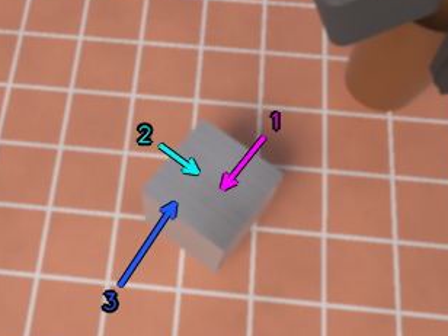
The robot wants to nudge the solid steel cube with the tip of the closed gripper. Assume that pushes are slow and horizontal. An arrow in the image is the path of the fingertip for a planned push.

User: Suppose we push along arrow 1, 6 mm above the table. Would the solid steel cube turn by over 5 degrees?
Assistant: No

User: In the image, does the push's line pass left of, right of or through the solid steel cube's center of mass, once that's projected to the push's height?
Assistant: Through it

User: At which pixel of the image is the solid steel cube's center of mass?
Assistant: (209, 199)

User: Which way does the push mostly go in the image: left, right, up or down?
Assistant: down

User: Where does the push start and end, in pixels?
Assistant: From (263, 138) to (223, 187)
